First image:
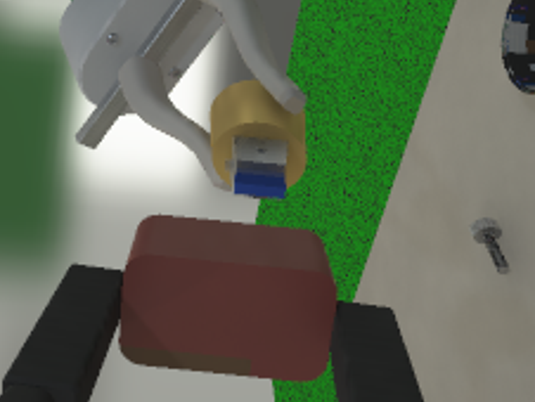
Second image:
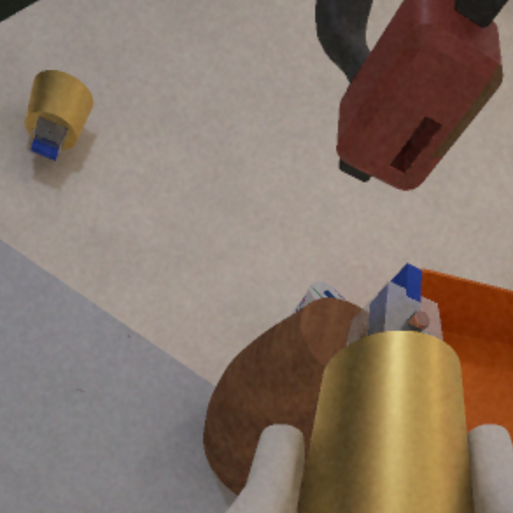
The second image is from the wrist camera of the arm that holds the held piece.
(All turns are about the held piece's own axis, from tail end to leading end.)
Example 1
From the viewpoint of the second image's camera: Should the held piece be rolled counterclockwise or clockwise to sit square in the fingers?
Counterclockwise
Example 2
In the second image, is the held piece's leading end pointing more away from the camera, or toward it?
Away
